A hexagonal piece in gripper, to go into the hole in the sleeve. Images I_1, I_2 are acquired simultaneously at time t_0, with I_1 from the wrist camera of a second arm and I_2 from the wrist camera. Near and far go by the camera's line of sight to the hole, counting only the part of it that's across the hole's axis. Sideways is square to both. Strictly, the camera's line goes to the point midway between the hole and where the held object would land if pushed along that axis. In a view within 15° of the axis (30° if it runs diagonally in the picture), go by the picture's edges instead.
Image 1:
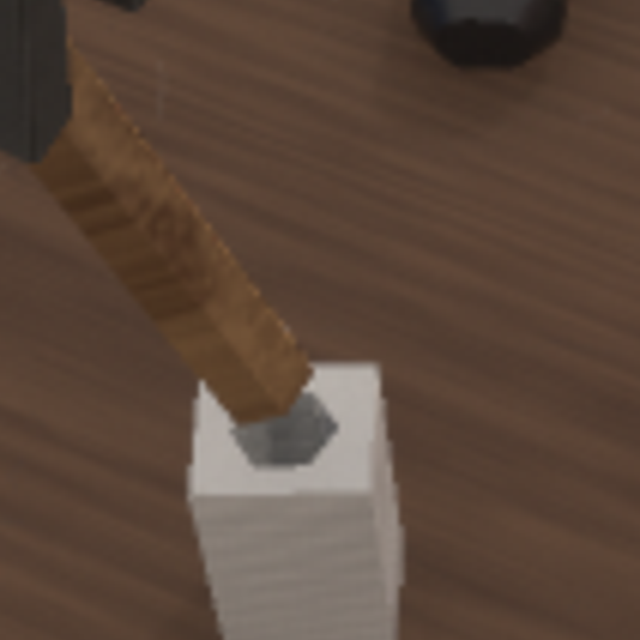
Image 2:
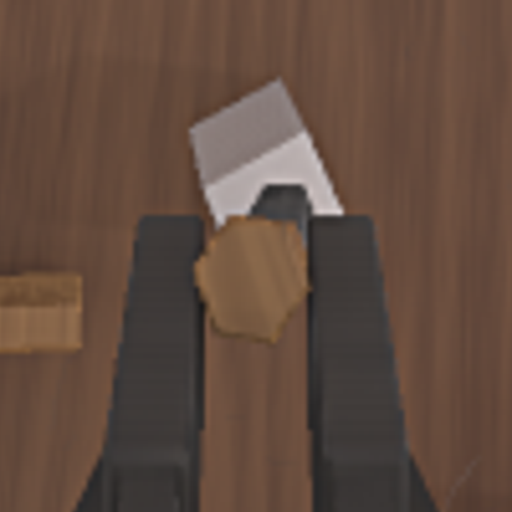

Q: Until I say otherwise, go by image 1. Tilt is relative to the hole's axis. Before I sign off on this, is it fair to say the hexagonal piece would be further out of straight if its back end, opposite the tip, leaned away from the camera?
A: Yes

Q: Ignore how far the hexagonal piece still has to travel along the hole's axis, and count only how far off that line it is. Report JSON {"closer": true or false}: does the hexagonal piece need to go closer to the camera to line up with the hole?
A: {"closer": false}

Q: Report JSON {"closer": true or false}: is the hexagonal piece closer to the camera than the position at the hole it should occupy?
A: {"closer": true}

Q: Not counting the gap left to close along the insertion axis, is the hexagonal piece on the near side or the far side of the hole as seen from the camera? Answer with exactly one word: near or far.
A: near

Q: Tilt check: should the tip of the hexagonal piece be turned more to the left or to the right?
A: left

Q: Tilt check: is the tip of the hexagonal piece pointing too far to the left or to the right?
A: right

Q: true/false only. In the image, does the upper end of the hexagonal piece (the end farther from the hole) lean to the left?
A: true
